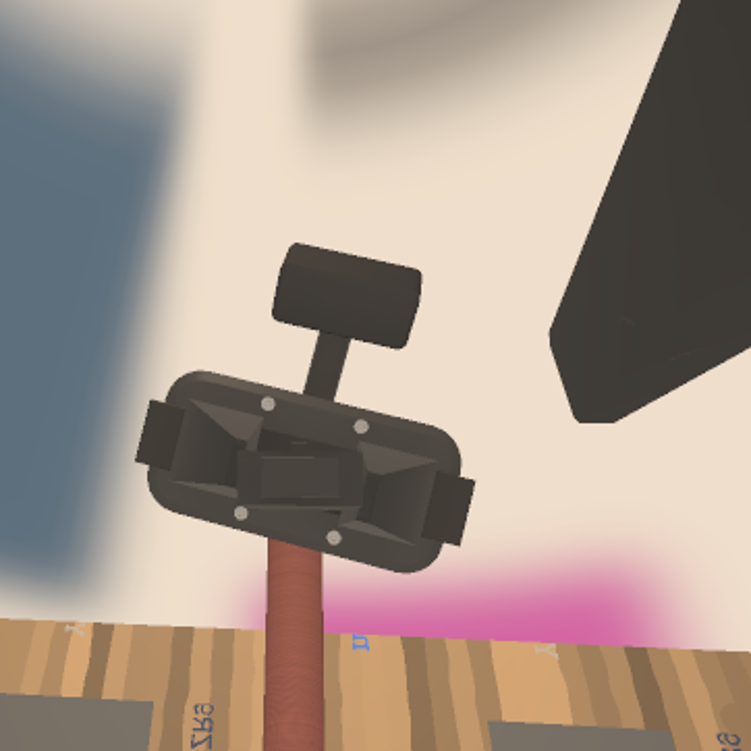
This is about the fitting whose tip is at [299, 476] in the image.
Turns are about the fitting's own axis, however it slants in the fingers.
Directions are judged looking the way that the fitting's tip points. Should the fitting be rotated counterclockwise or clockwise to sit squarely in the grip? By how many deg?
counterclockwise, 14°
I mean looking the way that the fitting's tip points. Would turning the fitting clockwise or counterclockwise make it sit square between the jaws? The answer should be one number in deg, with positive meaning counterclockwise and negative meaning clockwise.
14
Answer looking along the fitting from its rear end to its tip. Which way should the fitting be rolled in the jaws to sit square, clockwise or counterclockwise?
counterclockwise
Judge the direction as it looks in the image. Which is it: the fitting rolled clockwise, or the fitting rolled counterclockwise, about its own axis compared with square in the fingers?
counterclockwise
